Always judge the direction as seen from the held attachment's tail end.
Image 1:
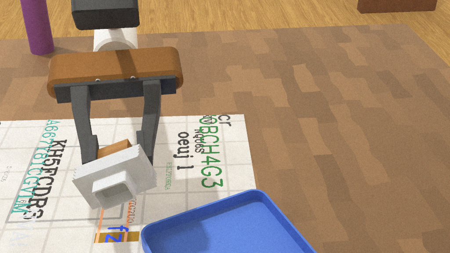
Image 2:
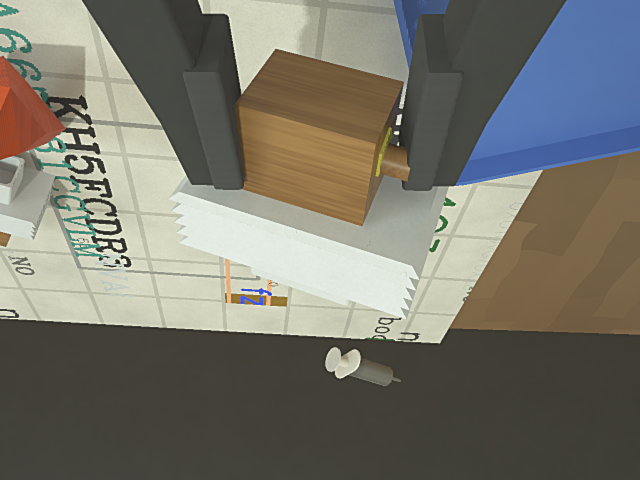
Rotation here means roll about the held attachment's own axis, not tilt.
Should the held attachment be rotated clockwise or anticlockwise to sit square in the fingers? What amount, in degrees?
anticlockwise, 20°
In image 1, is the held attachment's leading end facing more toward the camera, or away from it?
toward
